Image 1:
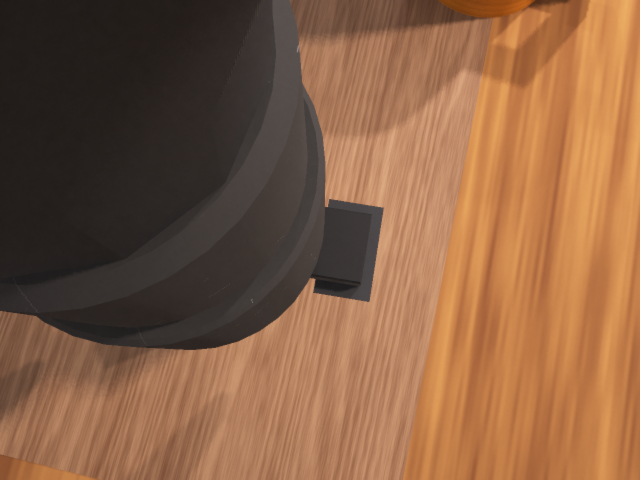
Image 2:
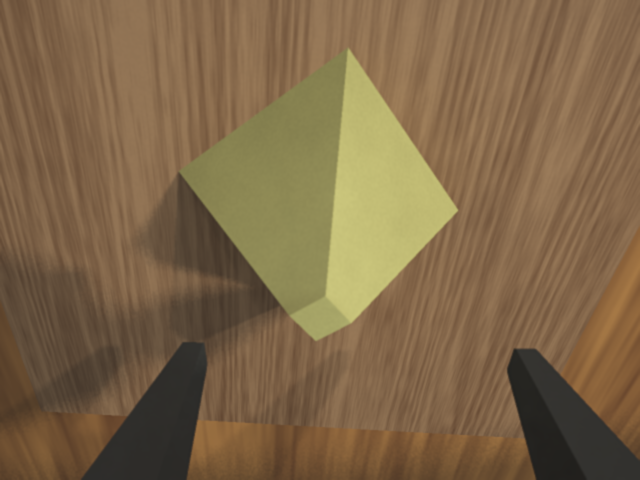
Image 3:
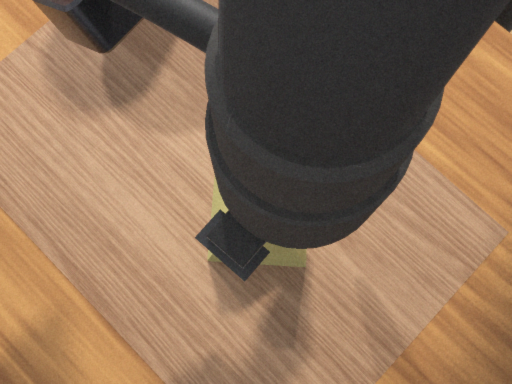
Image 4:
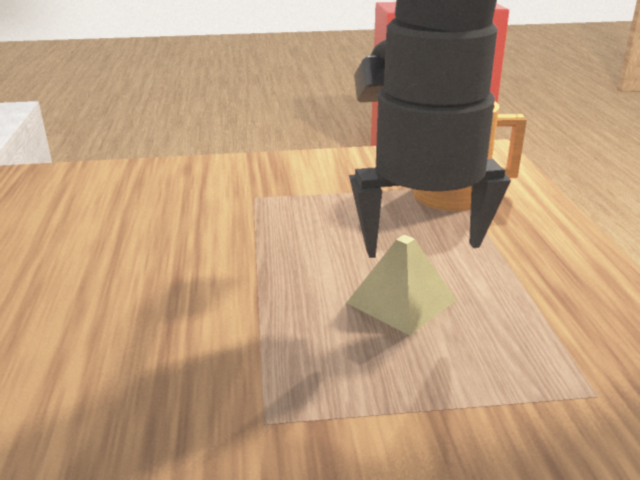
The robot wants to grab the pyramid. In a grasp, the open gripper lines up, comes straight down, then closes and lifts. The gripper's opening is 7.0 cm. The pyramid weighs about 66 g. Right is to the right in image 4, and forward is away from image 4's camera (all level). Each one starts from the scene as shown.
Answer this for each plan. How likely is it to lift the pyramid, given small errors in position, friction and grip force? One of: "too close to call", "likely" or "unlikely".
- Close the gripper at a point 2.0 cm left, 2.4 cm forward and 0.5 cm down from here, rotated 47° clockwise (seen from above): too close to call
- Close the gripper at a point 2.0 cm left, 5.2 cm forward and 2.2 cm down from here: unlikely
